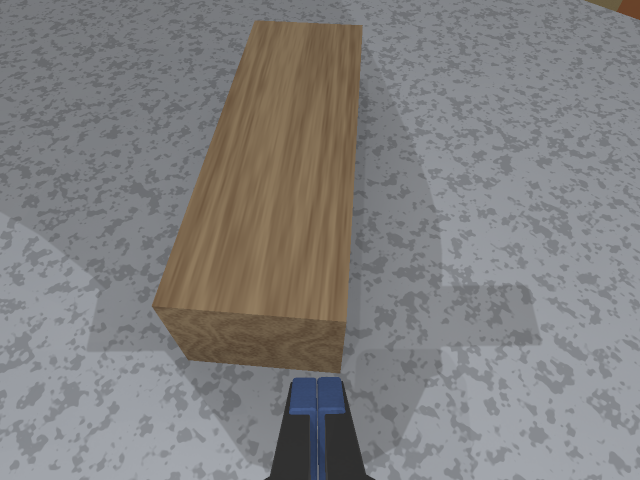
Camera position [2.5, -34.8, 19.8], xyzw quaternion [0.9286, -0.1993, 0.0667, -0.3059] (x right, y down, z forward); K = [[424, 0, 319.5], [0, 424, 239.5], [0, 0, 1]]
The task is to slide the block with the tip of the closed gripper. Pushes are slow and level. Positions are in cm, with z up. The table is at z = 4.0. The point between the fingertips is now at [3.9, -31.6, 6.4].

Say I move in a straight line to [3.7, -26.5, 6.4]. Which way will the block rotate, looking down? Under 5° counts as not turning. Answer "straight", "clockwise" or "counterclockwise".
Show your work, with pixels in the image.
The push goes from [317, 409] to [255, 279].
In the image, it goes mostly up.
The center of mass is at [289, 165].
The push's line passes left of the center of mass.
Pushing up, left of the center of mass, turns it clockwise.
Answer: clockwise

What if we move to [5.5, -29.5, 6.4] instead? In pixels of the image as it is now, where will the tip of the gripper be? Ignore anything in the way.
[335, 331]
